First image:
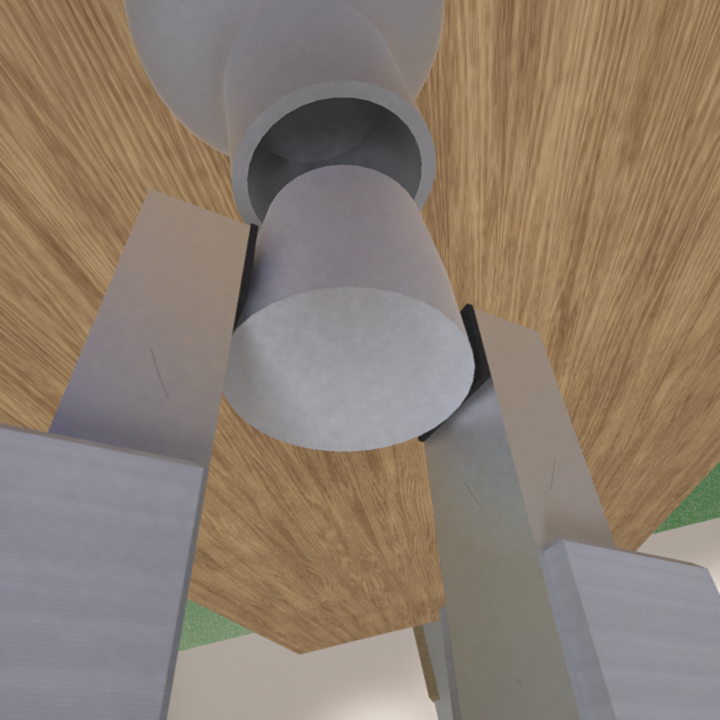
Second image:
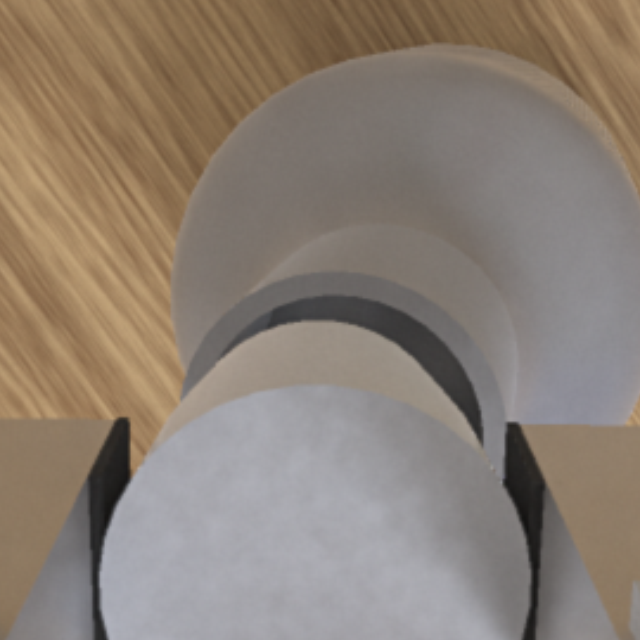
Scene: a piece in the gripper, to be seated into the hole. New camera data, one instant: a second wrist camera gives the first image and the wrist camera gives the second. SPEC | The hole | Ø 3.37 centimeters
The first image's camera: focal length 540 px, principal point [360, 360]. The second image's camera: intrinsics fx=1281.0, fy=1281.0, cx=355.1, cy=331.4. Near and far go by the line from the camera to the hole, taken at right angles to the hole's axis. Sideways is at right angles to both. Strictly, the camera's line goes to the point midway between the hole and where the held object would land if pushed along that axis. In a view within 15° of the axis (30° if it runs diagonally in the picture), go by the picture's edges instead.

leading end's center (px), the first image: [343, 238]
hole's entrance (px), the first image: [336, 184]
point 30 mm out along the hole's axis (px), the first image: [367, 296]
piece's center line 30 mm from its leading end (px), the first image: [347, 362]
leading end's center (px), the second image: [318, 450]
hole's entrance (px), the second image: [339, 435]
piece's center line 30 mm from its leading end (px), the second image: [316, 570]
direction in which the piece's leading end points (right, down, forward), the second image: [-0.02, -0.25, 0.97]
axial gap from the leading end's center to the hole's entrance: 13.0 mm
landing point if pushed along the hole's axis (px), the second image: [338, 414]
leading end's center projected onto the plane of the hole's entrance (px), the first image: [332, 195]
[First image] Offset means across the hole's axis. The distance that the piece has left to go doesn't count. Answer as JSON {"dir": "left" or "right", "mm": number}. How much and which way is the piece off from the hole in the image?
{"dir": "left", "mm": 1.4}
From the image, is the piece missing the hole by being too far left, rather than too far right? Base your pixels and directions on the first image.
Yes
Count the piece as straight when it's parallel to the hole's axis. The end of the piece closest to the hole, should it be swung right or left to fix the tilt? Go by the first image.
It should be swung left.
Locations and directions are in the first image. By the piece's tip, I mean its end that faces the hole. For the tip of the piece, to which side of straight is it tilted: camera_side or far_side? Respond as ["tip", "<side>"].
["tip", "far_side"]
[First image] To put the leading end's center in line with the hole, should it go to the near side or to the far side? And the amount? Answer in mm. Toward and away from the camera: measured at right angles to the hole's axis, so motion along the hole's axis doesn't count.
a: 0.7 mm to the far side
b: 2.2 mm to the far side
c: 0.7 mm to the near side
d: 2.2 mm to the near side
d
